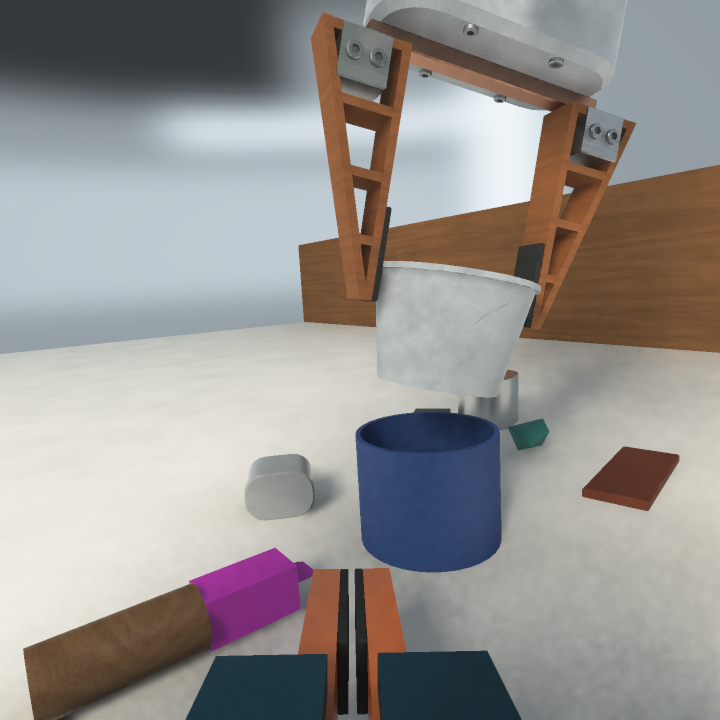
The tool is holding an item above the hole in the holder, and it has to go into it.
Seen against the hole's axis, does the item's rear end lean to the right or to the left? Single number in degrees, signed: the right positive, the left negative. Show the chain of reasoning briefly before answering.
Bottom at [436, 385]
30 mm back along its center line: [449, 306]
If it were straight, that would be at [433, 305]
The difference has a component of 15.9 px to the right
At about 2.71 px/mm, that's 15.9 / 2.71 = 5.9 mm
Its rear end leans asin(5.9 / 30) = 11° that way, so its bottom points to the left
=> 11

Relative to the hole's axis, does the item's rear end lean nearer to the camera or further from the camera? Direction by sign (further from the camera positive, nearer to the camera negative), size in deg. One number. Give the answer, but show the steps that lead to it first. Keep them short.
If it were straight, the item would be seen about 78° from end-on
It's seen about 85° from end-on
Its rear end leans 85 - 78 = 7° further from the camera, so its bottom points nearer to the camera
=> 7
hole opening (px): [426, 430]
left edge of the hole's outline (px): [360, 431]
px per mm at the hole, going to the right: 2.6
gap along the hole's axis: 17.7 mm
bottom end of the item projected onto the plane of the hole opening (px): [437, 429]
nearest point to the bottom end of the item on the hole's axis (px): [424, 385]
